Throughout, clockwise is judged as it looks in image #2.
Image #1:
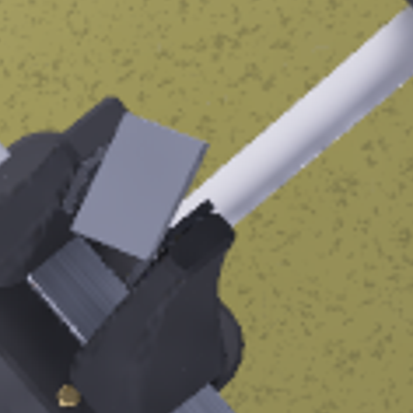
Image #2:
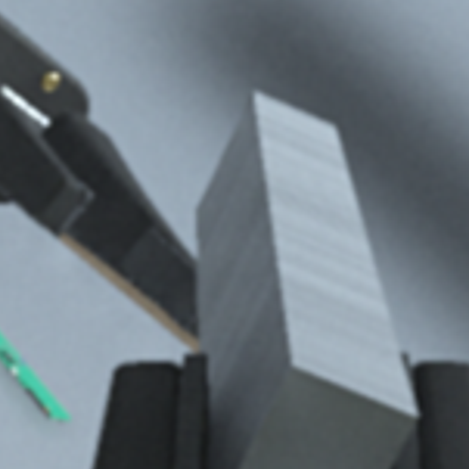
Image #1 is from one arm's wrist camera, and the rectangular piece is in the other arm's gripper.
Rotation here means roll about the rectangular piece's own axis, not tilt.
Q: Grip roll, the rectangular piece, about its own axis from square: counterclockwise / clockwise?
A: Clockwise
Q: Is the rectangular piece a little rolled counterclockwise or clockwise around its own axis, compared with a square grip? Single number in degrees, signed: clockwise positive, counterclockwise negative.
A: 25
